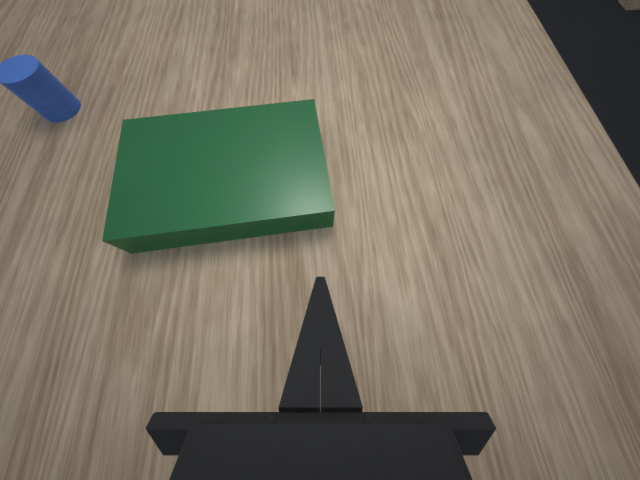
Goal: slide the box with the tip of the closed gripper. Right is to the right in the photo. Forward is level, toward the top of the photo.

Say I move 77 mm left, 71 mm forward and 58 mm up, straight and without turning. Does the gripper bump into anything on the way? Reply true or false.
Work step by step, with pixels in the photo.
Path of the gripper's tip: (320, 279) to (190, 141)
Height above the table: 8 mm to 65 mm
Nothing is in the way.
Answer: false
